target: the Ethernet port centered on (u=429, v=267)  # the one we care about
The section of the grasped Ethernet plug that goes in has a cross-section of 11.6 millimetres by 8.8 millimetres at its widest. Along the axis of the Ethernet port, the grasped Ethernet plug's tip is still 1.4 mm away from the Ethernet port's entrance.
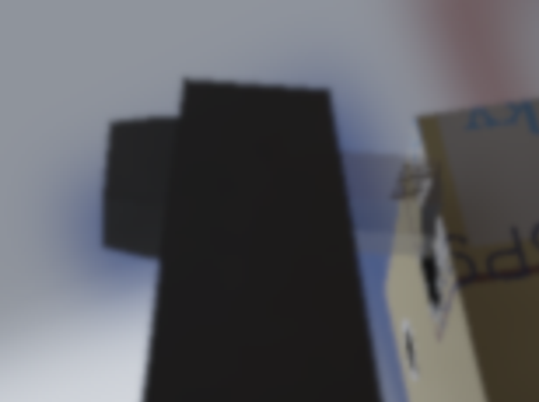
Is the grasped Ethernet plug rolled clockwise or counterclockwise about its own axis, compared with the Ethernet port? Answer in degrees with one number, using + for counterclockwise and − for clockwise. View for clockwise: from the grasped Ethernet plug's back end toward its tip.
4
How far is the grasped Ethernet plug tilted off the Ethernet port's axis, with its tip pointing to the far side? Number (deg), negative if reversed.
3
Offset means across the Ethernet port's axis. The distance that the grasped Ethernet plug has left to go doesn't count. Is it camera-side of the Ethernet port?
Yes.
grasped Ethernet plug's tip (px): (430, 207)
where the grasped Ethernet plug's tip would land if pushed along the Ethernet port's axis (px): (442, 205)
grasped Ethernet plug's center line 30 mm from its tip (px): (180, 190)
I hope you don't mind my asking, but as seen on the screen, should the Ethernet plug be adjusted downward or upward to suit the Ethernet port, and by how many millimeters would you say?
Downward, 7 mm
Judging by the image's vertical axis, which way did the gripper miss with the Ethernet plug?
Up
